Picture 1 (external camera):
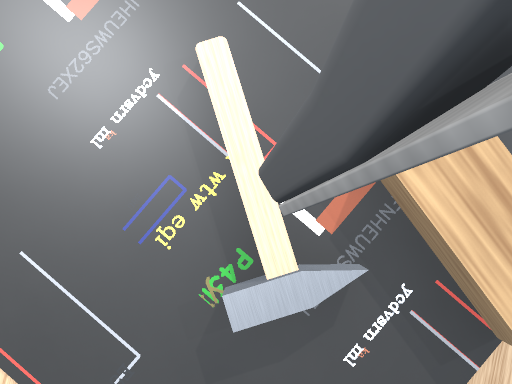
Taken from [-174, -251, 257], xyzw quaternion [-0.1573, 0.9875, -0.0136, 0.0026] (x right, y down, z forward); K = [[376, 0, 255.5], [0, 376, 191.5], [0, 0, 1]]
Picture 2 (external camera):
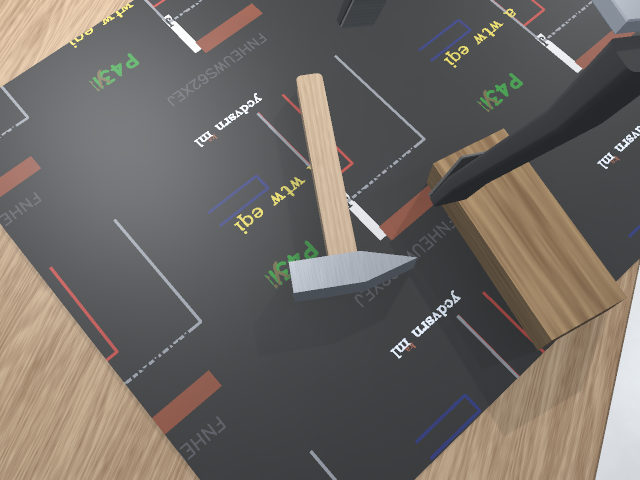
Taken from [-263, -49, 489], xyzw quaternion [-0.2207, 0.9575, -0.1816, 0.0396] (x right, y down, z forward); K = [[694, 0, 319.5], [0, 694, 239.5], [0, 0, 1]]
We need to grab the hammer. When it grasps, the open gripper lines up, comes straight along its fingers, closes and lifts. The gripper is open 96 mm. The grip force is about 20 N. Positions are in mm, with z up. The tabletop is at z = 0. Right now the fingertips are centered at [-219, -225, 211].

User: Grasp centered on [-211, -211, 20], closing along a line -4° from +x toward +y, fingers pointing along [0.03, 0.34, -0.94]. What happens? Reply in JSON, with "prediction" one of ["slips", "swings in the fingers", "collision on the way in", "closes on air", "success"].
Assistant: {"prediction": "slips"}
